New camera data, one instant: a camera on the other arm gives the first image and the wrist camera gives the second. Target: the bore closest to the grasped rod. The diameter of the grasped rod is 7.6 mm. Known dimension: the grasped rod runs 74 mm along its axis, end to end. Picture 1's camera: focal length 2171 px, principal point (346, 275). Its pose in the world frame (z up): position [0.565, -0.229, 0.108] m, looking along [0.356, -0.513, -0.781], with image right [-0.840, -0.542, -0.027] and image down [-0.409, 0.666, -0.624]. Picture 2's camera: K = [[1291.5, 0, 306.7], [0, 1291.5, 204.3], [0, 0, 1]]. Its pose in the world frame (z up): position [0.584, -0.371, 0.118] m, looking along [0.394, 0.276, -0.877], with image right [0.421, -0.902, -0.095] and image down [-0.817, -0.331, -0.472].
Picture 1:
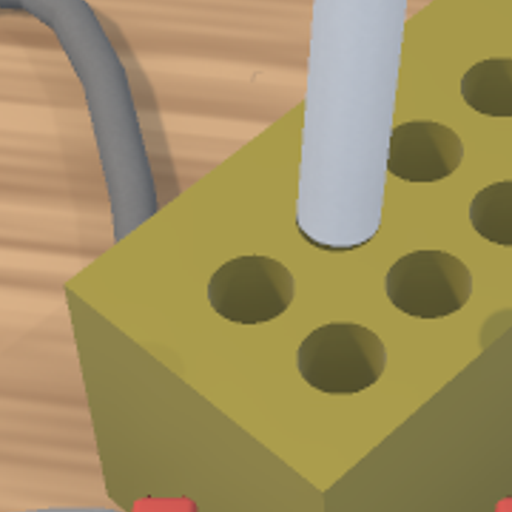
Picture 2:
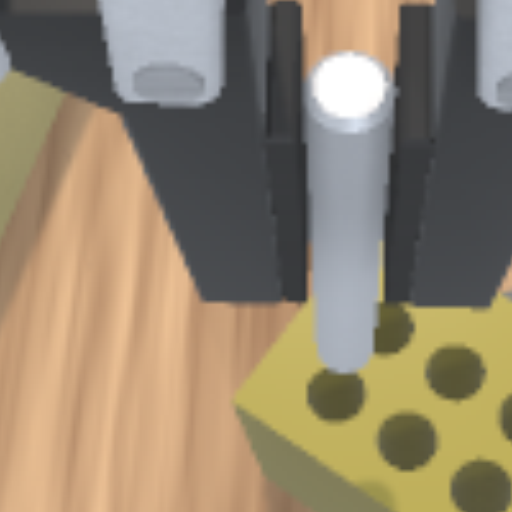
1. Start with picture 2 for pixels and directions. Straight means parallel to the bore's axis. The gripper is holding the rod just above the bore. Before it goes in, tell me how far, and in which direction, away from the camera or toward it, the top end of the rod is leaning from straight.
6 degrees, toward the camera
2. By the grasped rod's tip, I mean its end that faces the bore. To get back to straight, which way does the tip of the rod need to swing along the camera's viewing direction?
Toward the camera
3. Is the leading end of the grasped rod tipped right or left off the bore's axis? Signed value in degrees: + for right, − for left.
-3
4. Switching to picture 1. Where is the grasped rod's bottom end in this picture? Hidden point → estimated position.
(337, 222)
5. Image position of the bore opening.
(341, 357)
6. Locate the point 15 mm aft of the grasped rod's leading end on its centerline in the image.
(349, 102)
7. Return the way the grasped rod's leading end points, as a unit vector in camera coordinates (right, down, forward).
[-0.07, 0.67, 0.74]
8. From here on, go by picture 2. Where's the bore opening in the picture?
(336, 394)
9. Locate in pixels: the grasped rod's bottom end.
(344, 347)
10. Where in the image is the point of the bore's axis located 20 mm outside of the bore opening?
(324, 342)
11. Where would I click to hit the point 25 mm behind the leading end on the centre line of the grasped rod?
(345, 285)
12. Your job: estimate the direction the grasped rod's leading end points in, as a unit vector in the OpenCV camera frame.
[0.02, 0.39, 0.92]
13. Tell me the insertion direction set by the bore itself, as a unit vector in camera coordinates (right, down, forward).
[0.10, 0.47, 0.88]
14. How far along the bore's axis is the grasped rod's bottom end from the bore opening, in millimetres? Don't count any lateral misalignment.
17.6 mm
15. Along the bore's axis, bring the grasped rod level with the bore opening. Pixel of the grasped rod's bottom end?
(353, 392)
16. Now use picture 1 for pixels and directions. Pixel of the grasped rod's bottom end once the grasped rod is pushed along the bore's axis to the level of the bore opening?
(343, 337)
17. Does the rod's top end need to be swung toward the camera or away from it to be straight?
The top end needs to be swung toward the camera.
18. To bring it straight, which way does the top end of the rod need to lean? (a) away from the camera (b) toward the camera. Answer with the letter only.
b
